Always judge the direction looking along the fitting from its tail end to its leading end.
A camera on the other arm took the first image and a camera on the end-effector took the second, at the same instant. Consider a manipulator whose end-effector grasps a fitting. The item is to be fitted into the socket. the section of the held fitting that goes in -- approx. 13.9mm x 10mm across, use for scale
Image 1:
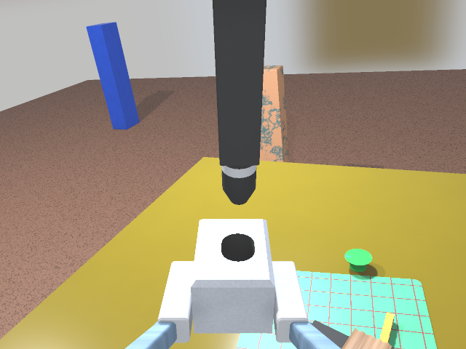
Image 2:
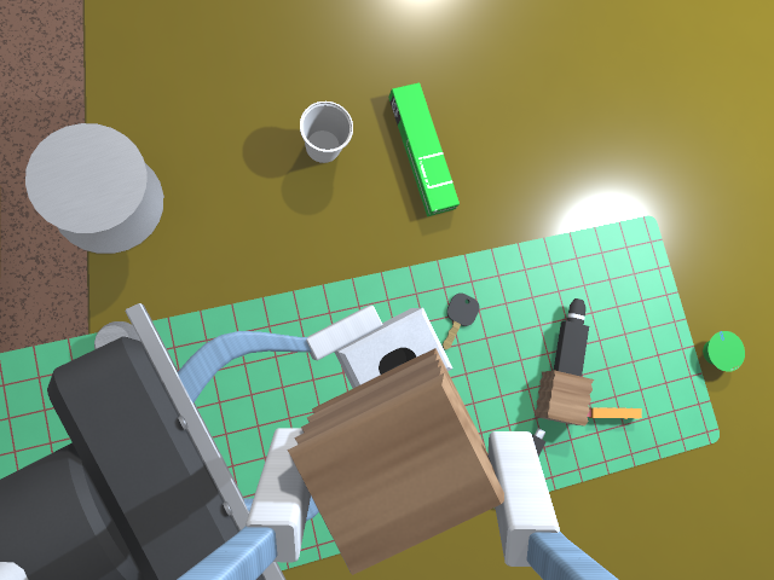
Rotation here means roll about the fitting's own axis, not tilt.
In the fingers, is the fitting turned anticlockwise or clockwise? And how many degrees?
Anticlockwise, 27.1°
